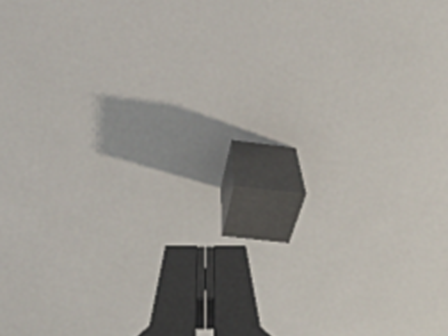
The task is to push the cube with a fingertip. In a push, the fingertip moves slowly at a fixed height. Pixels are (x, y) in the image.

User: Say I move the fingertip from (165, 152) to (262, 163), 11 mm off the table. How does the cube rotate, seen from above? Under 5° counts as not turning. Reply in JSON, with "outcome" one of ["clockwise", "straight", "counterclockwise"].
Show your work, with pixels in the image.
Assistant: In the image, it goes mostly right.
The center of mass is at (259, 190).
The push's line passes above the center of mass.
Pushing right, above the center of mass, turns it clockwise.
Answer: {"outcome": "clockwise"}
